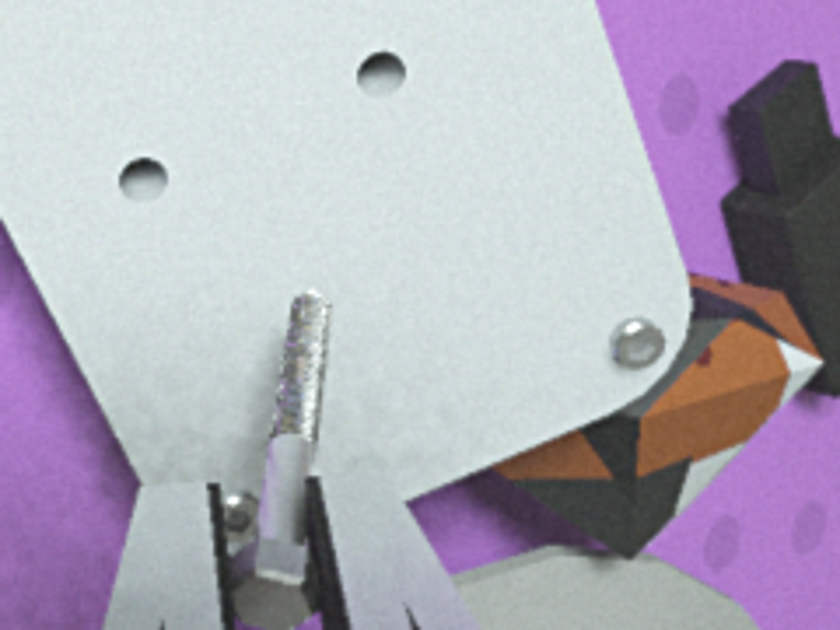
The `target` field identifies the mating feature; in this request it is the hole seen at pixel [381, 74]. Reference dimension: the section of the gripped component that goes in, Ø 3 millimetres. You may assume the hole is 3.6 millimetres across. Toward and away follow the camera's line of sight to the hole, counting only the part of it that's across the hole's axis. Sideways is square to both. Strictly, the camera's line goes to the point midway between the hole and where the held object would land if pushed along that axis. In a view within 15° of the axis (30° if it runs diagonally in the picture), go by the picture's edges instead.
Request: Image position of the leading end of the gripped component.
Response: (312, 307)
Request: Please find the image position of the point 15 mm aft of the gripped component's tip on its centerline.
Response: (290, 463)
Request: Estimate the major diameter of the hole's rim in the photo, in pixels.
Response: 50
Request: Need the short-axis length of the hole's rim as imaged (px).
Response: 45
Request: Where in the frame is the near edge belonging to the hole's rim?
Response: (370, 54)
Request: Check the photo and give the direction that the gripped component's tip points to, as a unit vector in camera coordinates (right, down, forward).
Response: [0.18, -0.52, 0.84]
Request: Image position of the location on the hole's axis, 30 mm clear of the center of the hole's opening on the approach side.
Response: (517, 268)
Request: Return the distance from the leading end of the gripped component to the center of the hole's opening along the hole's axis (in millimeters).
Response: 9.8
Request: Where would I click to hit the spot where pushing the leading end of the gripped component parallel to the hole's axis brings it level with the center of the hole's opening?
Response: (284, 243)
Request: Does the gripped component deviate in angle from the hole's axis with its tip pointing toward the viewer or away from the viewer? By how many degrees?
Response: 1 degree toward
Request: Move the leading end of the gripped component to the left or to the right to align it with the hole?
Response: right
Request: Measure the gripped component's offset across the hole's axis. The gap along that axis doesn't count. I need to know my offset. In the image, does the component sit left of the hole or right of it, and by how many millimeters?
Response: Left of it, 12.1 mm
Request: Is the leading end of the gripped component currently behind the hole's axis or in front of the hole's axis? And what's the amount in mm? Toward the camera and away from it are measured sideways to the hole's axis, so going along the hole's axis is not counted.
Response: 8.4 mm behind
